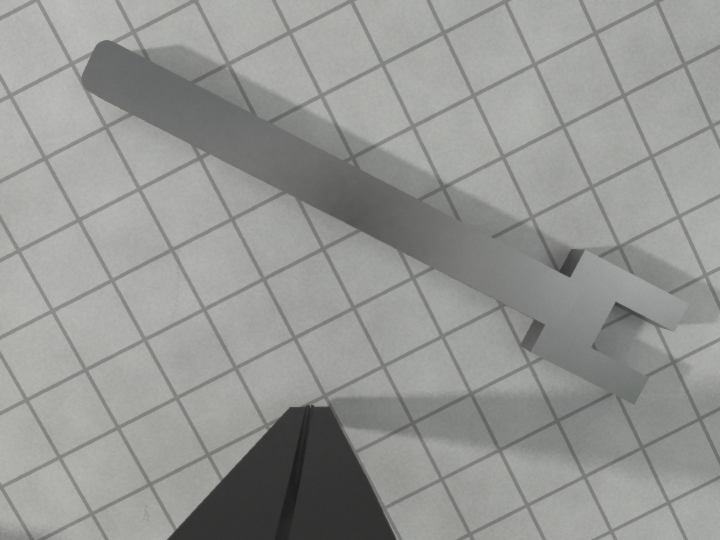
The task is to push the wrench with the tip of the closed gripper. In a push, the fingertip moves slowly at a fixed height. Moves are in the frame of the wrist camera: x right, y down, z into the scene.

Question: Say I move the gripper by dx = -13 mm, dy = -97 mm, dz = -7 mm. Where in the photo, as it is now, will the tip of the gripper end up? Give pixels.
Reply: (257, 36)

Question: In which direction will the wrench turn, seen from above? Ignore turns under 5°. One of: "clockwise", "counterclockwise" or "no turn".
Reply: clockwise

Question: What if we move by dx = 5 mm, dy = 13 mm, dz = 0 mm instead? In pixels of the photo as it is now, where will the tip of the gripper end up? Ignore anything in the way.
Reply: (329, 465)
